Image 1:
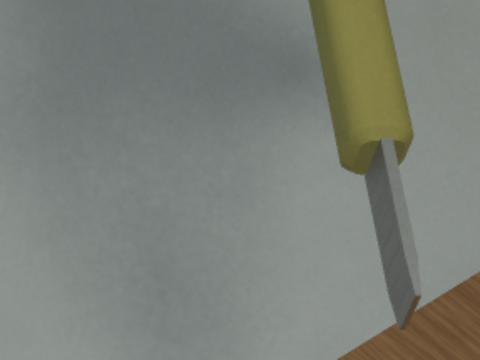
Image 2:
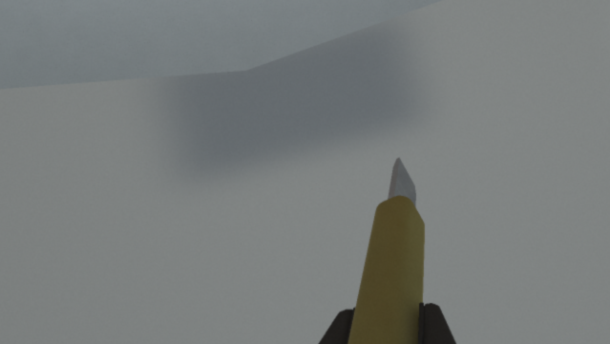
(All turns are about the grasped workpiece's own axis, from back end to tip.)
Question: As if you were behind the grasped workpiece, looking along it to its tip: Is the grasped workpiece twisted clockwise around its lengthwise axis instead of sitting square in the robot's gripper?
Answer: No
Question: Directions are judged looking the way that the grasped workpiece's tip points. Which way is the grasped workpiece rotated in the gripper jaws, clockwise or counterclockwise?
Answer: Counterclockwise
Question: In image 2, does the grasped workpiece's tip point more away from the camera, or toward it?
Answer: Away
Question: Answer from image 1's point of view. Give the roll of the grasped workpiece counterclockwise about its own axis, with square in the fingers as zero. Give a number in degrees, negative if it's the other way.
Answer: -20
